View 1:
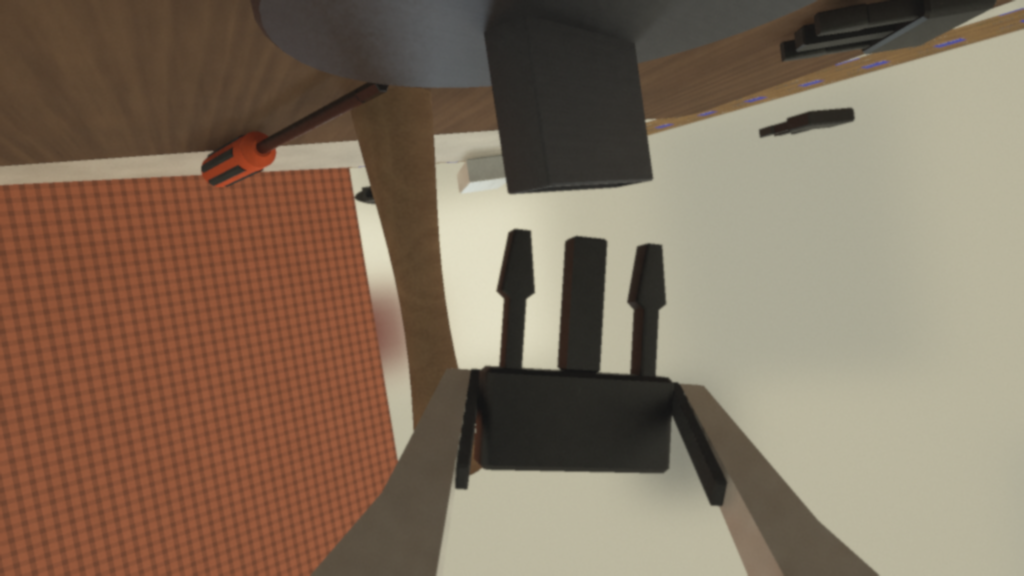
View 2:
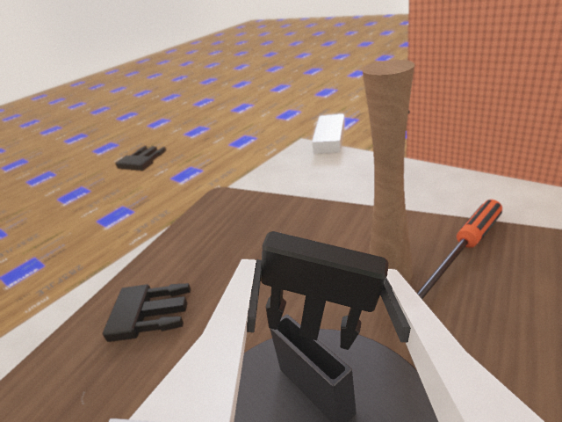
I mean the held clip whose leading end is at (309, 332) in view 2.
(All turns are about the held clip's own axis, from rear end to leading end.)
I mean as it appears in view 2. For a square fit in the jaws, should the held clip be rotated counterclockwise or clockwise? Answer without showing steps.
Counterclockwise
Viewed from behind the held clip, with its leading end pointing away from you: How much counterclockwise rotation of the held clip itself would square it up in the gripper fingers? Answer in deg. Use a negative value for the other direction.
+13.3
